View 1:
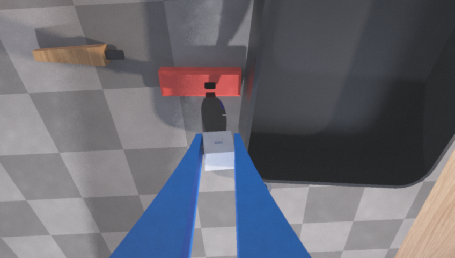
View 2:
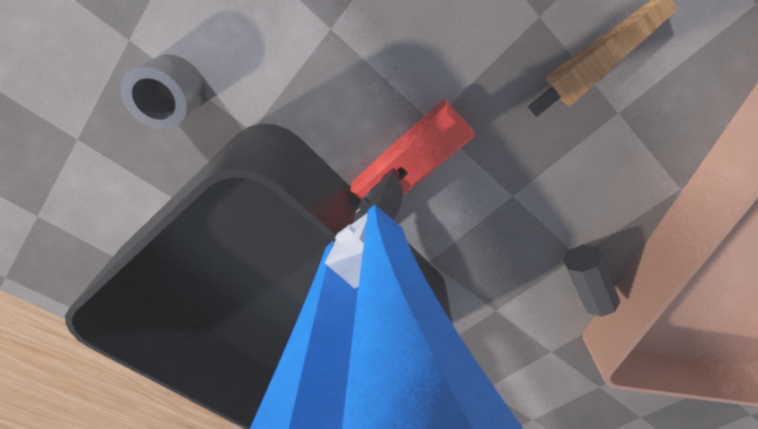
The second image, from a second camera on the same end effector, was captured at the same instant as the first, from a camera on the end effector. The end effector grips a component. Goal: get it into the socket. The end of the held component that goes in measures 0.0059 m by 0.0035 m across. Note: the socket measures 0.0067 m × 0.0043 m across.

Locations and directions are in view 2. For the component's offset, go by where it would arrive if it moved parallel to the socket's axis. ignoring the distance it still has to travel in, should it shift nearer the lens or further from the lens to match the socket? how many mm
further from the lens, 3 mm
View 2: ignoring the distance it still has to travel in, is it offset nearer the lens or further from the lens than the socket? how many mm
nearer the lens, 3 mm
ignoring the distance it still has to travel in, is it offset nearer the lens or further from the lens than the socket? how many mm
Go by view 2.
nearer the lens, 3 mm
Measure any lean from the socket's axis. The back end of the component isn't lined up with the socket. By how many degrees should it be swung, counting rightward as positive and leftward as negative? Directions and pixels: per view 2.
+10.8°
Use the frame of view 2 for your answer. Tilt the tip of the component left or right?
Left
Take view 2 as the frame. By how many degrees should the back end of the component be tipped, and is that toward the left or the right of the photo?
10.8°, toward the right.
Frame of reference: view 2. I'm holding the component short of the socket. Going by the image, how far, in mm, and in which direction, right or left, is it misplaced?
3 mm, left
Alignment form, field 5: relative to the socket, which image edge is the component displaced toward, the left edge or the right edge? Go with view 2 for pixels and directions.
Left edge
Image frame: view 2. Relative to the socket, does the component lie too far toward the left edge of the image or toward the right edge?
It lies too far toward the left edge.
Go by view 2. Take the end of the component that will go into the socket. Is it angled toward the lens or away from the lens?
Away from the lens
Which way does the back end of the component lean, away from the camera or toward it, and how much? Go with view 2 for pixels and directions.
Toward the camera, 2.2 degrees.
